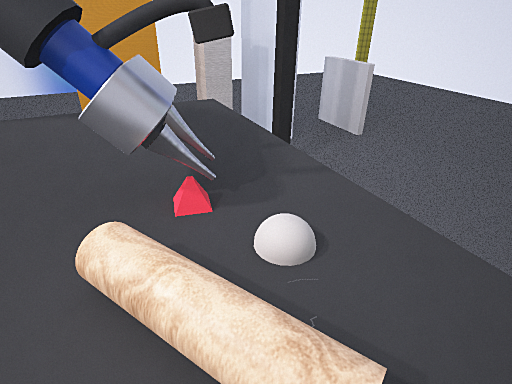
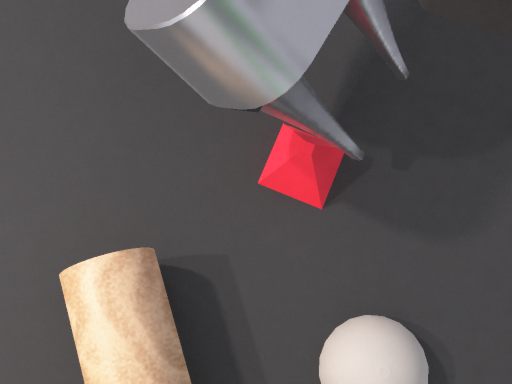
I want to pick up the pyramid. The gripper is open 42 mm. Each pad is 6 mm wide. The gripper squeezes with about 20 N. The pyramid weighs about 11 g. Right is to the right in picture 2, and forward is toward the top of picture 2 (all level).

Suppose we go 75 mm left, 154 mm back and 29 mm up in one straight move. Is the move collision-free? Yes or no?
Yes
